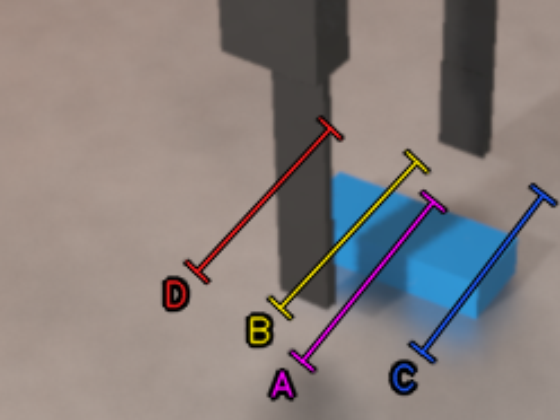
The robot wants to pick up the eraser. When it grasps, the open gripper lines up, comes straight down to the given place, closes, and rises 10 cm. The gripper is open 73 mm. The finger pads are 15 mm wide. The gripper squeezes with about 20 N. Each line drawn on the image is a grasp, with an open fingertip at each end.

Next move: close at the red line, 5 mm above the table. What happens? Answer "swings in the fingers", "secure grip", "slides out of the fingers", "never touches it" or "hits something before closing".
never touches it
